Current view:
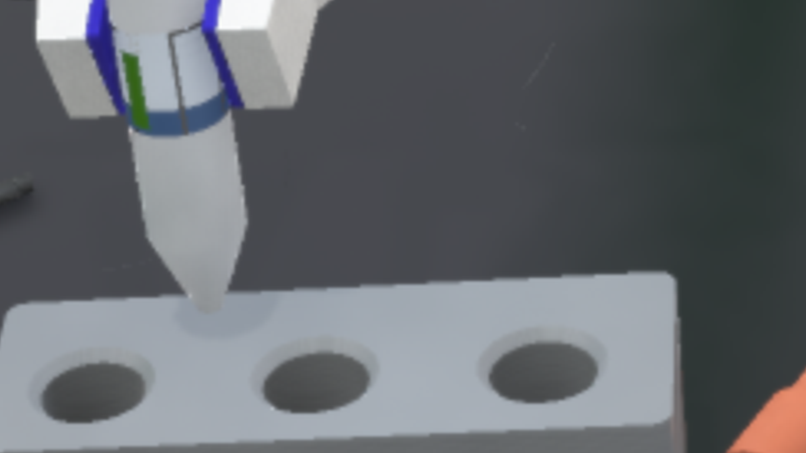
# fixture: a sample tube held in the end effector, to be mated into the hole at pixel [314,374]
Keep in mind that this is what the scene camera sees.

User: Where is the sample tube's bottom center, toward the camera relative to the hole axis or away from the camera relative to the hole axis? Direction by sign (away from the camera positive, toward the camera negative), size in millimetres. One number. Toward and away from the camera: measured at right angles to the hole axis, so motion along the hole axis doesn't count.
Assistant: 17

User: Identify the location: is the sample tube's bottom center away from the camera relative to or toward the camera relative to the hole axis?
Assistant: away

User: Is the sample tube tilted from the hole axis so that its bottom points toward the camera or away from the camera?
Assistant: toward

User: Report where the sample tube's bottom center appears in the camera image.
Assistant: (210, 307)

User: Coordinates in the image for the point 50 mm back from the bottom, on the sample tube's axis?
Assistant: (166, 41)

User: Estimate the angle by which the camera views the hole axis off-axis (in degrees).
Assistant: 55°

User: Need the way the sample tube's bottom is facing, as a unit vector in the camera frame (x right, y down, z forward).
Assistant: [0.15, 0.81, 0.57]

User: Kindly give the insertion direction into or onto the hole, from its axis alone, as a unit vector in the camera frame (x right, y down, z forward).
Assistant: [0.14, 0.76, 0.64]

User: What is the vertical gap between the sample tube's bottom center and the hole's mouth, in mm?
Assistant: 5 mm

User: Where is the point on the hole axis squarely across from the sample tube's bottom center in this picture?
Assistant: (311, 348)

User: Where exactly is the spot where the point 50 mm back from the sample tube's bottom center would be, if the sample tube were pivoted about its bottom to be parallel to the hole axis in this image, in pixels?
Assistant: (170, 53)

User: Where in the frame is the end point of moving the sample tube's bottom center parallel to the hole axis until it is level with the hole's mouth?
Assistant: (214, 332)
